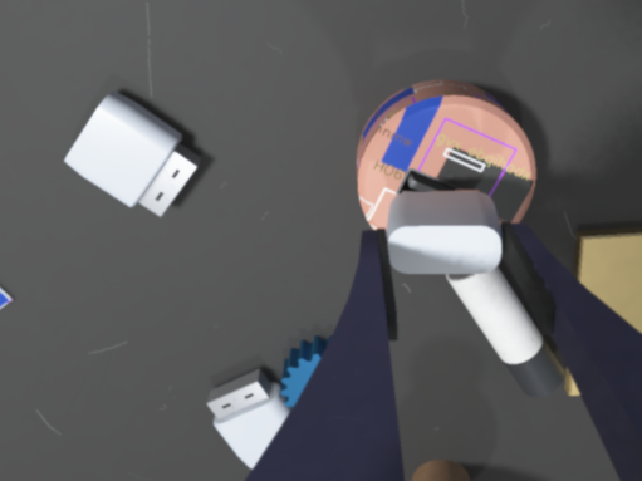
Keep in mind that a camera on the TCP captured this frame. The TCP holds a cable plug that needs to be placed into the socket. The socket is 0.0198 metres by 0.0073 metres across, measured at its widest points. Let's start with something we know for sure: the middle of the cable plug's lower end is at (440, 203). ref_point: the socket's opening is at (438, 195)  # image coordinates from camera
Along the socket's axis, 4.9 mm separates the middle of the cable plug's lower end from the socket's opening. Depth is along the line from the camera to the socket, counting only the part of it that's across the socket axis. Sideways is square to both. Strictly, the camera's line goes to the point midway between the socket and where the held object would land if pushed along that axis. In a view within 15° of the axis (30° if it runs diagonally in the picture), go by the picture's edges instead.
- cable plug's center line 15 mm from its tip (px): (442, 225)
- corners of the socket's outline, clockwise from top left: (410, 169), (478, 198), (465, 221), (398, 193)
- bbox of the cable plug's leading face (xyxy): [401, 189, 479, 215]
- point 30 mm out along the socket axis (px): (456, 248)
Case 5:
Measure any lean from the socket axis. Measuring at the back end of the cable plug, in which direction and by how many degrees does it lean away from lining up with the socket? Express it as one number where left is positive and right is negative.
+5°
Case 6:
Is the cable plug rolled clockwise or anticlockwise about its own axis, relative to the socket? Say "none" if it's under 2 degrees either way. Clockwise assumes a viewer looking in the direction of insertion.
anticlockwise
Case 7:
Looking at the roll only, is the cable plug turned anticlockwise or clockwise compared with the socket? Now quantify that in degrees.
27 degrees anticlockwise
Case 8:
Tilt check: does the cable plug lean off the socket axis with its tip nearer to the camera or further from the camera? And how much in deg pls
5 degrees further
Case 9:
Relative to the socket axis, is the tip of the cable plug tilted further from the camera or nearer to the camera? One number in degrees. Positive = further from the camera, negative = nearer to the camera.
5
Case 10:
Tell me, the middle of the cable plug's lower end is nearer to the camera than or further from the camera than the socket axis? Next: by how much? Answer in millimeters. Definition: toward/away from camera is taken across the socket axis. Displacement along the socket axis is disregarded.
0 mm
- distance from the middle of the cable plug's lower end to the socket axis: 0 mm
